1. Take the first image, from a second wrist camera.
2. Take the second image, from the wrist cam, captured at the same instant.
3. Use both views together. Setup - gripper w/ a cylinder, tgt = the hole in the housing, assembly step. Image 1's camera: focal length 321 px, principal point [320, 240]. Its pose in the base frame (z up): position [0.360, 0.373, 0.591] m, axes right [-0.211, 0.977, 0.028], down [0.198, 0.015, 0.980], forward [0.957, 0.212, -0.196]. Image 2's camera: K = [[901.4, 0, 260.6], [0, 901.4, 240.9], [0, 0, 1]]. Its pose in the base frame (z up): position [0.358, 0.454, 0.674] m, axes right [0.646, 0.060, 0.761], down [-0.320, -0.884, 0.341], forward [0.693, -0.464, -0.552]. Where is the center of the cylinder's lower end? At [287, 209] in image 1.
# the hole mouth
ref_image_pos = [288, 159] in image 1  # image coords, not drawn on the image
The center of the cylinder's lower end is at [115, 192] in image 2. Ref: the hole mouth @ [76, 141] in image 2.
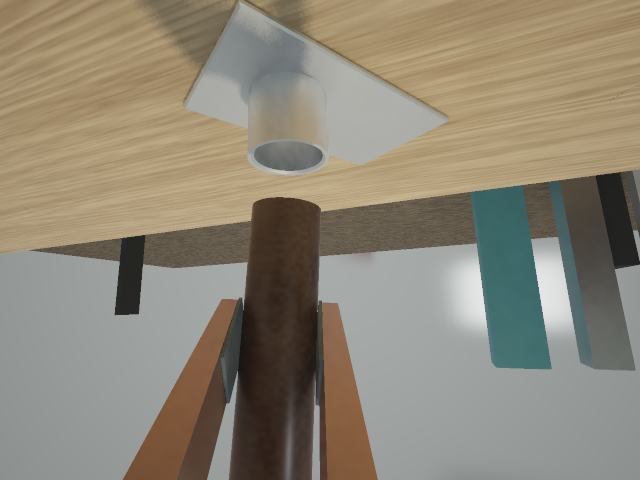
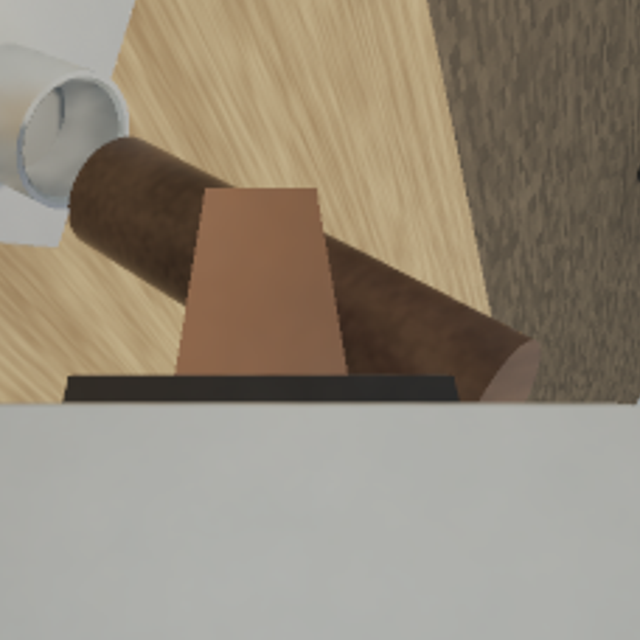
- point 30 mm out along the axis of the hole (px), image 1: [289, 243]
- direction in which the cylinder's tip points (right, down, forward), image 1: [0.03, -0.97, 0.23]
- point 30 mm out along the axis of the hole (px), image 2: [184, 187]
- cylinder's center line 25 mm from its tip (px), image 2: [215, 249]
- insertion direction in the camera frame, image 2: [-0.76, -0.34, 0.55]
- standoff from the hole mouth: 20.7 mm
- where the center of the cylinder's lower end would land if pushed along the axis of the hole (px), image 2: [43, 159]
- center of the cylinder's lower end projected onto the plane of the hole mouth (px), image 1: [286, 148]

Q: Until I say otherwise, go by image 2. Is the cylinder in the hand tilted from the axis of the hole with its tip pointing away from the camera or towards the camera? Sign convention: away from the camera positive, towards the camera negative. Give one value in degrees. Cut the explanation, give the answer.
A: -1

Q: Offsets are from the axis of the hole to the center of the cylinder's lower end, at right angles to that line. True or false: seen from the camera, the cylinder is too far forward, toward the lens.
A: True

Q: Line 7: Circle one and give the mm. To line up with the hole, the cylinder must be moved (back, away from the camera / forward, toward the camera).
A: Back, away from the camera, 5.8 mm

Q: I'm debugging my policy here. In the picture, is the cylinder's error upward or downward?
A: Downward

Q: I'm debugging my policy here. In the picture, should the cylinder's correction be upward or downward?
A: Upward

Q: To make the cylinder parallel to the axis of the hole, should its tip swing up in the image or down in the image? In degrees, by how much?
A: 4° down

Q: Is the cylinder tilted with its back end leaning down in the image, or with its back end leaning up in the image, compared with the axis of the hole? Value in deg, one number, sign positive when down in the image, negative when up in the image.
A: 4

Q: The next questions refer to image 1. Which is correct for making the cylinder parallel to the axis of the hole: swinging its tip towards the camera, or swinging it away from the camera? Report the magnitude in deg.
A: 1° towards

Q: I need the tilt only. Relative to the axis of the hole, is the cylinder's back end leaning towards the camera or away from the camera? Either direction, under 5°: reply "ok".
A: ok
